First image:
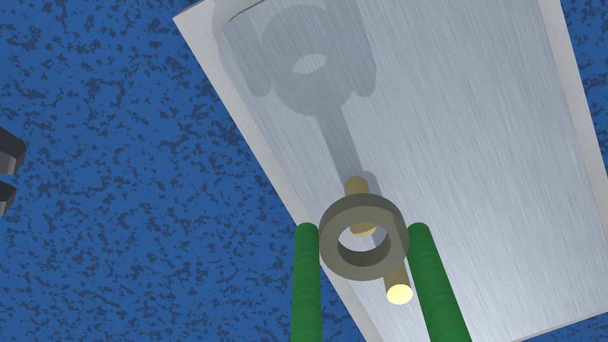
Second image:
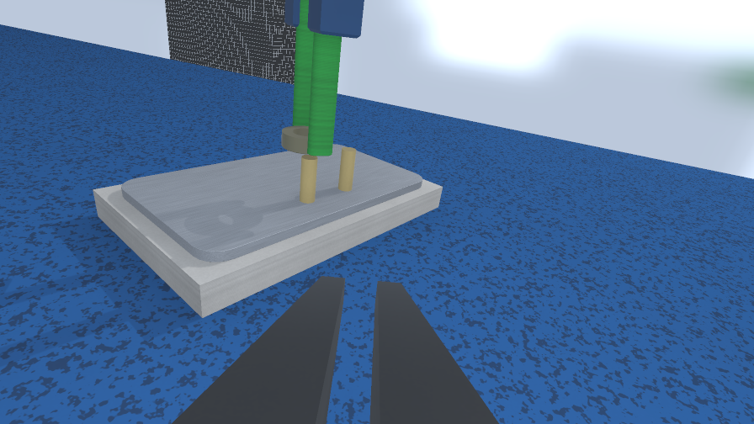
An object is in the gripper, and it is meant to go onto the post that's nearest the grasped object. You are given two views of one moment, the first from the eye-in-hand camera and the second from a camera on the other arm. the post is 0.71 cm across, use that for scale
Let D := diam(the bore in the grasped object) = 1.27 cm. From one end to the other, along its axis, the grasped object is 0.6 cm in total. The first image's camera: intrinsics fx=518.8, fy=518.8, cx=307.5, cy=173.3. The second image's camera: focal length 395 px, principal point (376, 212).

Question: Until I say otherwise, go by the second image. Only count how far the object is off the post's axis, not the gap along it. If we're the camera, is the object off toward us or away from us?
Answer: toward us

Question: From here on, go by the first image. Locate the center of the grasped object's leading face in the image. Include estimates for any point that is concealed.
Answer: (361, 230)

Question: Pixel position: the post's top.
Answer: (362, 225)

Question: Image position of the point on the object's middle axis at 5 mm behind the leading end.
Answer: (363, 241)

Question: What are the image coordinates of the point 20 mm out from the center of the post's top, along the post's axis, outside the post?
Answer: (371, 273)

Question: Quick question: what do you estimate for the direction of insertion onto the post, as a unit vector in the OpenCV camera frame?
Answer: [0.00, -0.45, 0.89]

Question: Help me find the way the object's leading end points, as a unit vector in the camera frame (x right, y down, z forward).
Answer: [0.00, -0.45, 0.89]

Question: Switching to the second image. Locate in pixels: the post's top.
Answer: (309, 157)

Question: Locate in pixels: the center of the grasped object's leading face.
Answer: (306, 146)

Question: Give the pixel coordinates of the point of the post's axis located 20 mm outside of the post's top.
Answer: (312, 111)

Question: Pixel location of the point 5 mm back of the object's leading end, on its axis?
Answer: (307, 135)

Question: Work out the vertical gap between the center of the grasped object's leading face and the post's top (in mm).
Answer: 5 mm

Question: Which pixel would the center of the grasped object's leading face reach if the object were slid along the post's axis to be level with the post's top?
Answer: (306, 157)

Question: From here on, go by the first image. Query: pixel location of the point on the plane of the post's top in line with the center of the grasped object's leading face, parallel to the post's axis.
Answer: (359, 219)

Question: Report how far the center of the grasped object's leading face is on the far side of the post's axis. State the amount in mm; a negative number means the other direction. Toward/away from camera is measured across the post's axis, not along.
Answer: -2
